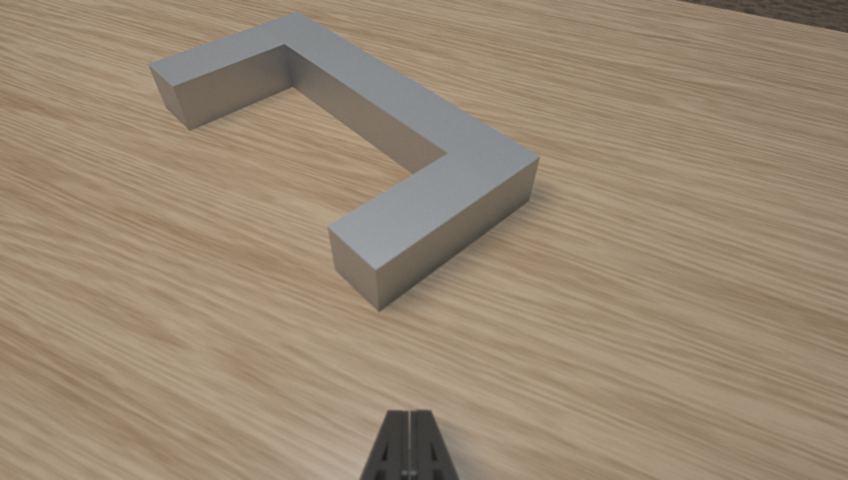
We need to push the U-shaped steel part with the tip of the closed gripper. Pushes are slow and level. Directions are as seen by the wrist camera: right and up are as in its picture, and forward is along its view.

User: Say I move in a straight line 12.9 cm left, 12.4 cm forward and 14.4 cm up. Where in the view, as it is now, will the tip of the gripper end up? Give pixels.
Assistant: (166, 62)

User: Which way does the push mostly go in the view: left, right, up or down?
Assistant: up

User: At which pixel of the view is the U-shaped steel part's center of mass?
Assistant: (350, 118)

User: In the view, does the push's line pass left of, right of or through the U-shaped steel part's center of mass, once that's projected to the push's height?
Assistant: Left of it

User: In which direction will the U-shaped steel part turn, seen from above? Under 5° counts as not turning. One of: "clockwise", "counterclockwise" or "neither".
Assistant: clockwise
